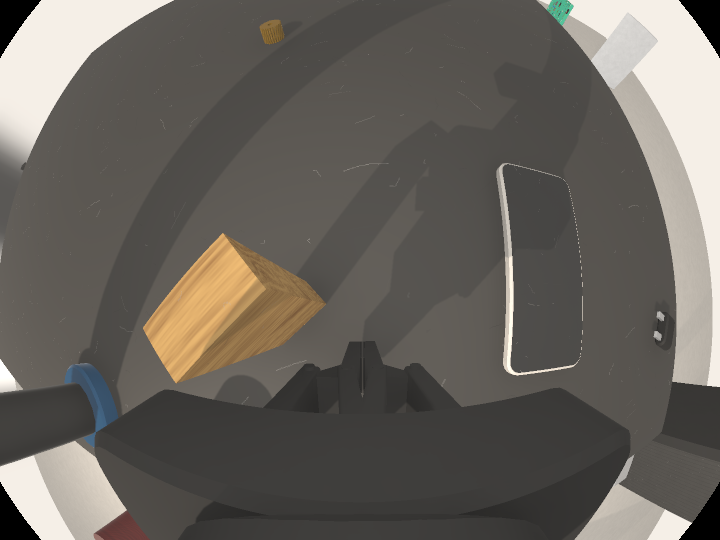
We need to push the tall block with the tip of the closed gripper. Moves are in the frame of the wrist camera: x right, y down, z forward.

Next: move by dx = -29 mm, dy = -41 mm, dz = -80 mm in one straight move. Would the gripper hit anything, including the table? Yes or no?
Yes
